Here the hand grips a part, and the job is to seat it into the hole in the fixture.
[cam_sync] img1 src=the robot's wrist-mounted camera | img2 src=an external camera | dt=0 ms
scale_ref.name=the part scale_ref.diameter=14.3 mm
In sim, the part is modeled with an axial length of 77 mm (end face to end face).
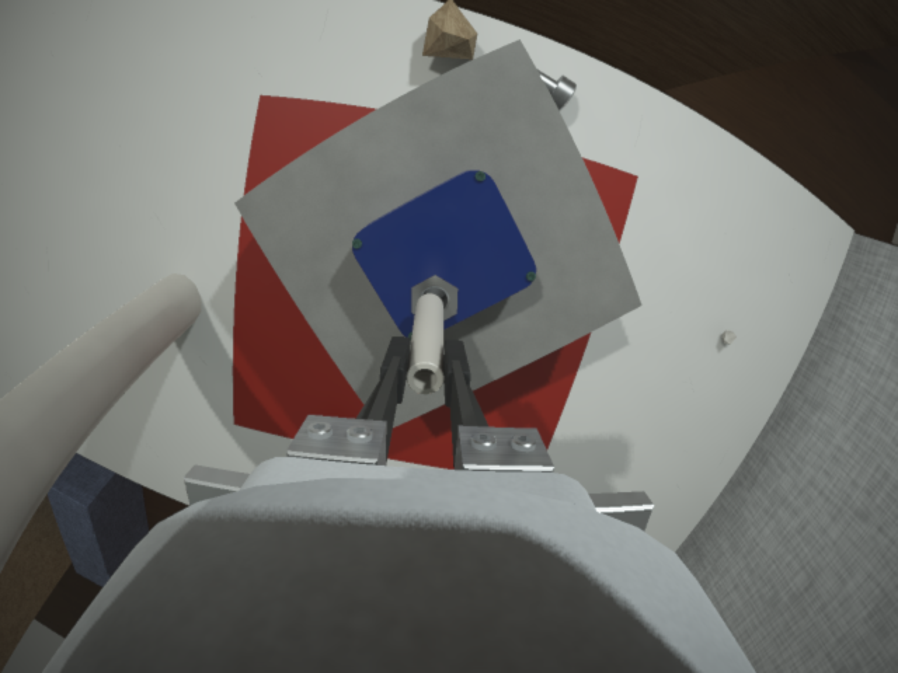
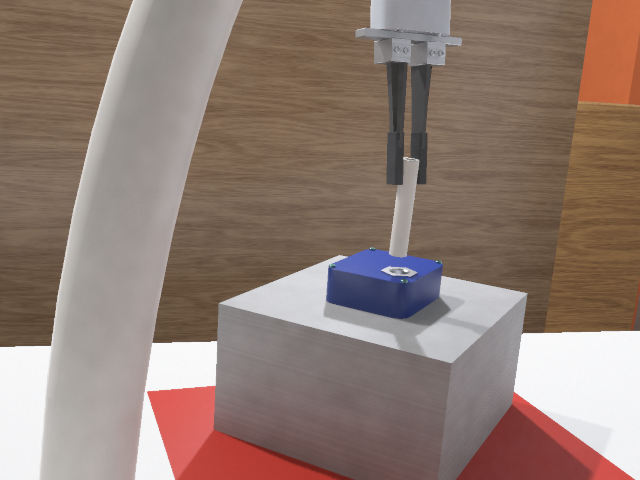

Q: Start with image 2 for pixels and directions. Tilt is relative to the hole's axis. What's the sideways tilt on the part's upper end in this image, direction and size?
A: Right, 2°
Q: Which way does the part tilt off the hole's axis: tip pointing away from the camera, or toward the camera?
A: Away
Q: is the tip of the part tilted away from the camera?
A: yes
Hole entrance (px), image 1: [434, 300]
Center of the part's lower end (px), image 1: [429, 306]
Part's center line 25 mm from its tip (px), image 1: [428, 324]
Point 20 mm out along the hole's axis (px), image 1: [434, 311]
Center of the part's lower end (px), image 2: [397, 254]
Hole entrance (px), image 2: [399, 271]
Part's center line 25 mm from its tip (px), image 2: [401, 224]
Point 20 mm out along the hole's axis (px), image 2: [401, 247]
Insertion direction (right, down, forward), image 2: [-0.07, 0.97, 0.23]
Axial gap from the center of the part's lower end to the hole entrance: 13.9 mm
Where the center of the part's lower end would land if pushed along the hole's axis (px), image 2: [396, 271]
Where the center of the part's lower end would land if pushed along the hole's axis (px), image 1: [430, 298]
